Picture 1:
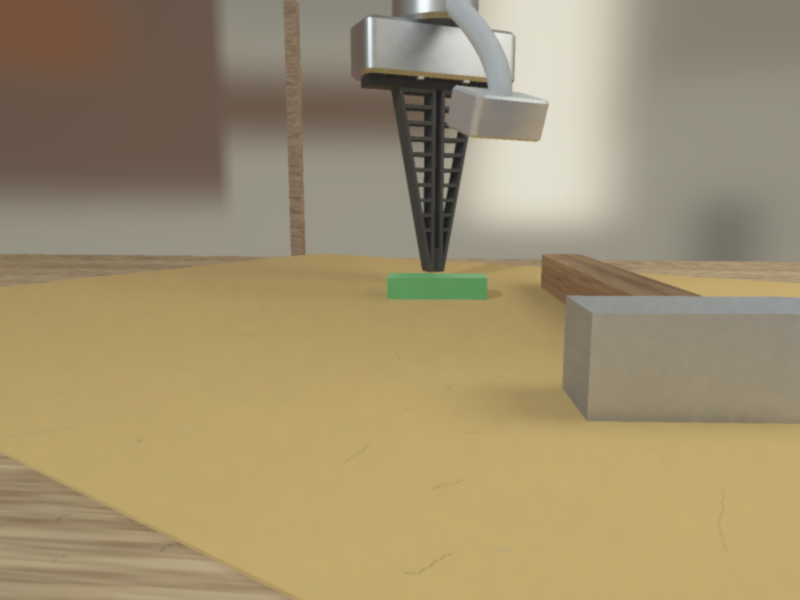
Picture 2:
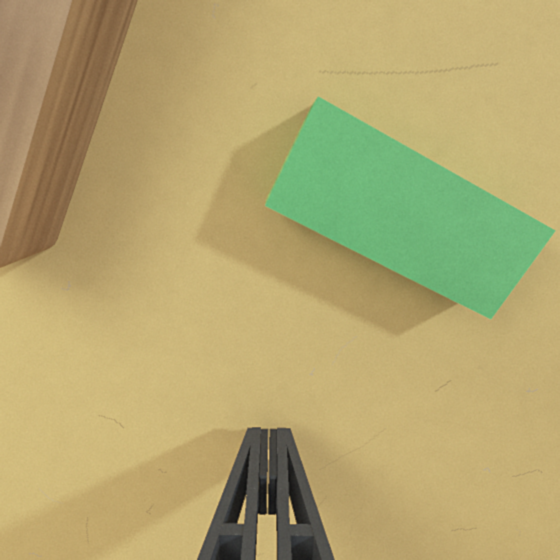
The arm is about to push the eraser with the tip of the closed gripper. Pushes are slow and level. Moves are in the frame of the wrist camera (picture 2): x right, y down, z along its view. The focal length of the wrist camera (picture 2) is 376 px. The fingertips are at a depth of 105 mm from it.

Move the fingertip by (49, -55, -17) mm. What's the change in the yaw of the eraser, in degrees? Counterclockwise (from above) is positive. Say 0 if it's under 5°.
34

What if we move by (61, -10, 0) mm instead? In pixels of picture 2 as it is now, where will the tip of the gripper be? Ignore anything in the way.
(486, 410)
